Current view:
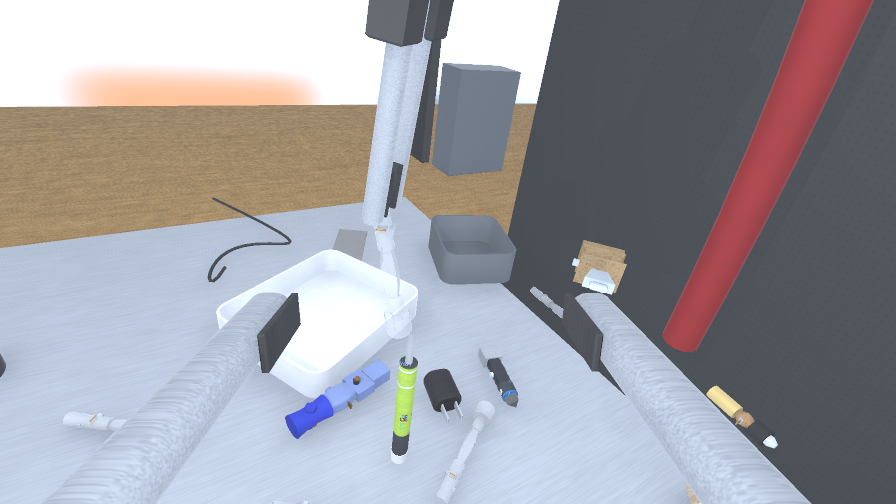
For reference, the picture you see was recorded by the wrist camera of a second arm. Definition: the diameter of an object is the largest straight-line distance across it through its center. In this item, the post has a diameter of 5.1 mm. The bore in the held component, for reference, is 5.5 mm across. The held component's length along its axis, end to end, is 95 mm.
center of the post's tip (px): x=411, y=331
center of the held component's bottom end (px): x=399, y=330
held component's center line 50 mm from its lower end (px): x=389, y=264
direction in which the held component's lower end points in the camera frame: [0.06, 0.84, 0.55]
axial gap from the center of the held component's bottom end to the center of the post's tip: 4.3 mm
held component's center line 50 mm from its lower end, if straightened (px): x=405, y=263
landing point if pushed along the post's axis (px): x=399, y=335
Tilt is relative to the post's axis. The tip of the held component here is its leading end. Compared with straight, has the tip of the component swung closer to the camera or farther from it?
farther
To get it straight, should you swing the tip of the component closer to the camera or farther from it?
closer
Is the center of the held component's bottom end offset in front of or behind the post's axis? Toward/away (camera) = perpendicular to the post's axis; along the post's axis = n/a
in front
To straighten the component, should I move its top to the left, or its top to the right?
Top to the right
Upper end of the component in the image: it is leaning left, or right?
left
